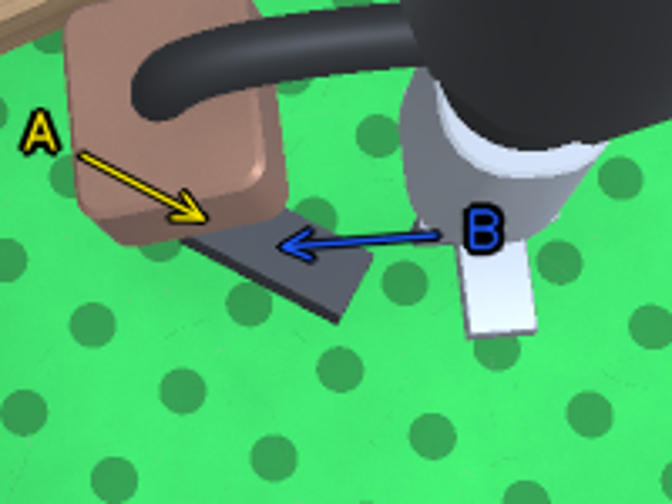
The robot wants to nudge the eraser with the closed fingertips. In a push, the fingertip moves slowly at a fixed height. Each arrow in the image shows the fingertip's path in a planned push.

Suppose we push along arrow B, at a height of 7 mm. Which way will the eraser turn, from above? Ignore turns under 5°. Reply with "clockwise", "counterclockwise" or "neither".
clockwise
